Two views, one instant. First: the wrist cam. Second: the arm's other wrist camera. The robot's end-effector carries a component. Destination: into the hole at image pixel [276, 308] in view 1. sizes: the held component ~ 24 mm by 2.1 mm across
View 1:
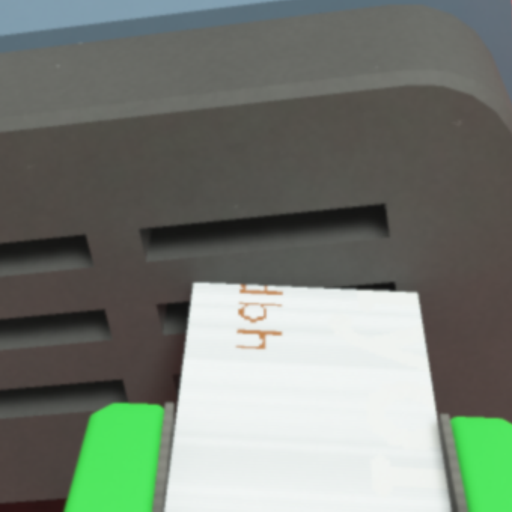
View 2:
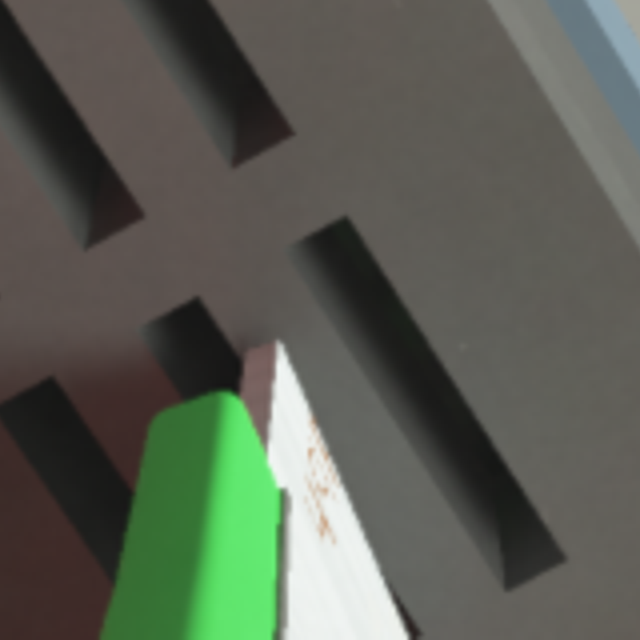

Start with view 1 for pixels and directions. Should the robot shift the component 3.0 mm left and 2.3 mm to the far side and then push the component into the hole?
Not yet. Roll the component 9° counterclockwise, as seen from its tail end. Then make that move, and push it straight in.
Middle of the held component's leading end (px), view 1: (304, 294)
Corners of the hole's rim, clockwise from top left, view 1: (155, 304), (395, 281), (399, 313), (163, 335)
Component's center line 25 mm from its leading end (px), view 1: (307, 492)
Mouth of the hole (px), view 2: (281, 484)
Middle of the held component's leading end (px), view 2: (337, 516)
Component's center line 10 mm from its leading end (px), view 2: (333, 615)
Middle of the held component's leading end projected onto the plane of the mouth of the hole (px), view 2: (337, 512)
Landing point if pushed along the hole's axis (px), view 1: (304, 291)
